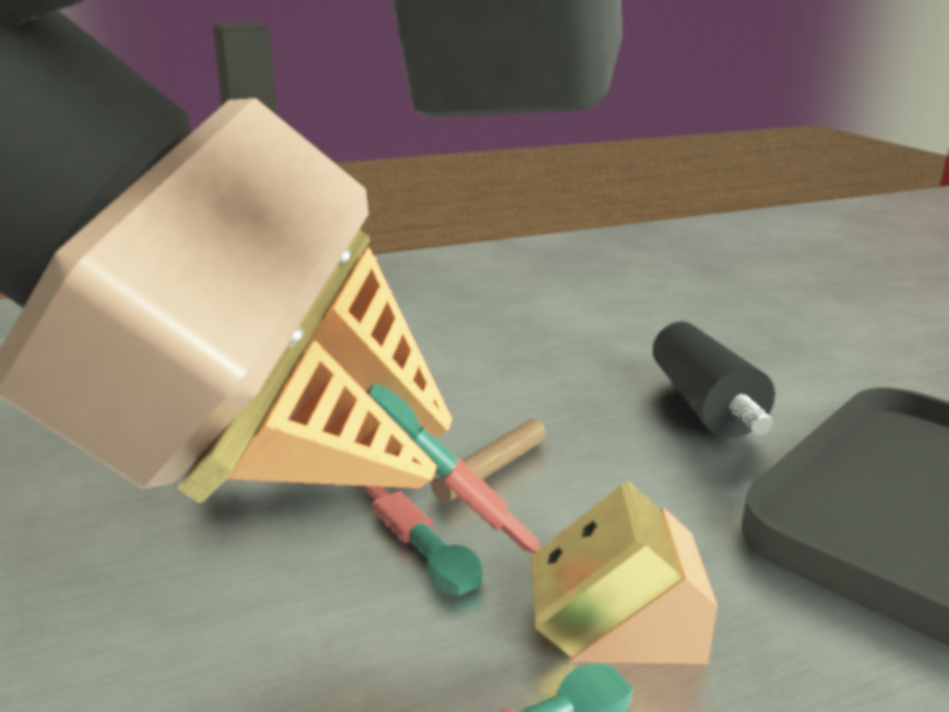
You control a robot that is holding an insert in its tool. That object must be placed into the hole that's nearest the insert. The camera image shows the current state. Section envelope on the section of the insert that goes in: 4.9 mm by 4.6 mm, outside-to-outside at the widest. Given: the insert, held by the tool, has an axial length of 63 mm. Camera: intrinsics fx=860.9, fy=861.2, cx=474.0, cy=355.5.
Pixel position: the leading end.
[537, 550]
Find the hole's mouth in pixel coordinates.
[554, 556]
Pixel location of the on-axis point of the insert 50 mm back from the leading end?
[402, 426]
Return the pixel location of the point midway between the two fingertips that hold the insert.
[436, 452]
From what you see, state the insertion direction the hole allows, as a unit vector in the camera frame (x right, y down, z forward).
[0.71, 0.64, 0.29]
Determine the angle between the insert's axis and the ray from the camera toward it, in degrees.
67°
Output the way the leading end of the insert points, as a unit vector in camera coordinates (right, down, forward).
[0.71, 0.68, 0.20]
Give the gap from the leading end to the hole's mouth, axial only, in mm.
5 mm
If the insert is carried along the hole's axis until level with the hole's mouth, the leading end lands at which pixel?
[549, 560]
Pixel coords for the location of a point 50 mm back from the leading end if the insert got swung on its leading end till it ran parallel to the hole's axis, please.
[400, 435]
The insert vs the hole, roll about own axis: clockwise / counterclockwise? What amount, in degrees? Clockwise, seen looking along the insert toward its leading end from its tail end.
Unclear from this view: somewhere between 12° clockwise and 27° counterclockwise. A closer look or another angle would help.
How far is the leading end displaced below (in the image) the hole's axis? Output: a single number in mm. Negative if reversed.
2
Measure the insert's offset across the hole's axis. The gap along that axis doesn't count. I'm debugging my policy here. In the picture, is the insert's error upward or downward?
Downward
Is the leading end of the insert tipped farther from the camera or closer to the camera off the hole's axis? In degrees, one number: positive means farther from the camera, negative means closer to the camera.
-5
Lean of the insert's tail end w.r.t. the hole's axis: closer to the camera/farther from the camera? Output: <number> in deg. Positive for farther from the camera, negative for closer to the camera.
5
